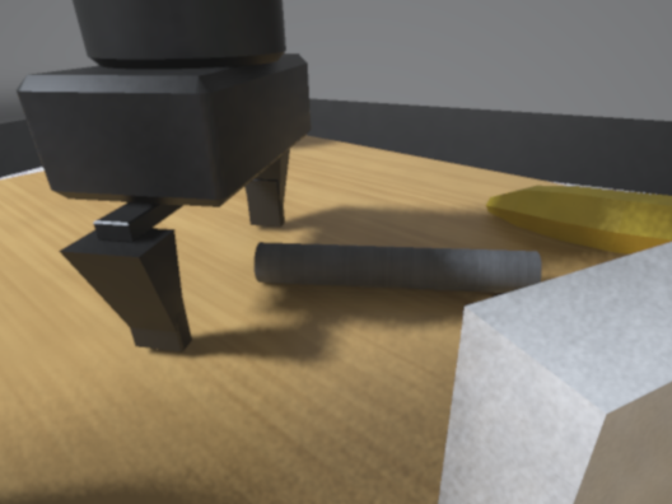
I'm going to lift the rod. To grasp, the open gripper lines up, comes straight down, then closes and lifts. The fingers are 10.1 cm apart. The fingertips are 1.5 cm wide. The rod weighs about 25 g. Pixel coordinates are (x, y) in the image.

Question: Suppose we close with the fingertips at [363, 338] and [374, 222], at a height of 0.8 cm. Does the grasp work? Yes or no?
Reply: Yes
